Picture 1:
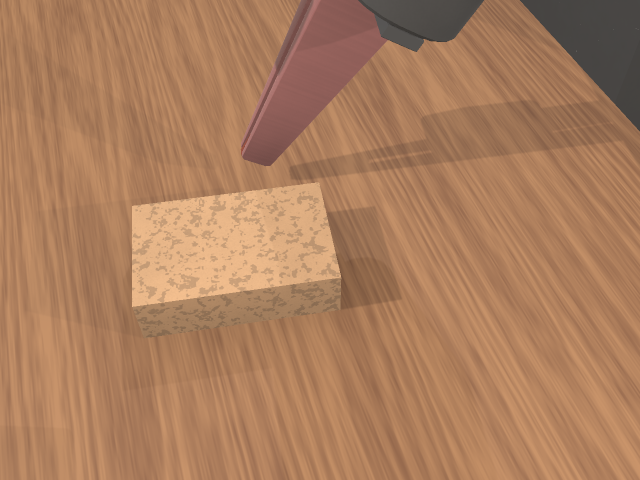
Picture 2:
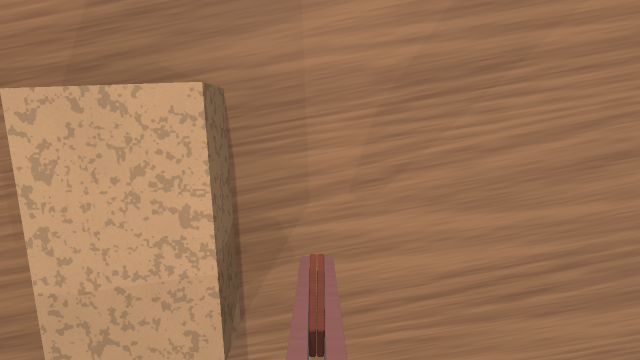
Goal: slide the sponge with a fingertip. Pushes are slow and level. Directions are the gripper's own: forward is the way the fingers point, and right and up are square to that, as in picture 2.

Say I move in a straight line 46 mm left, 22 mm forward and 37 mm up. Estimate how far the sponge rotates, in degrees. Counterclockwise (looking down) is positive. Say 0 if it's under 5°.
19

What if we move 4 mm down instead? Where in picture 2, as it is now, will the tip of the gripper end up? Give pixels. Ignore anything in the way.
[316, 275]

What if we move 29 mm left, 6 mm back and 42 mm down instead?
[244, 345]

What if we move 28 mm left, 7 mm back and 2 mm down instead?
[233, 287]

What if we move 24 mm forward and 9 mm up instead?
[317, 201]

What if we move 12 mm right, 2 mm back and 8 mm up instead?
[353, 258]
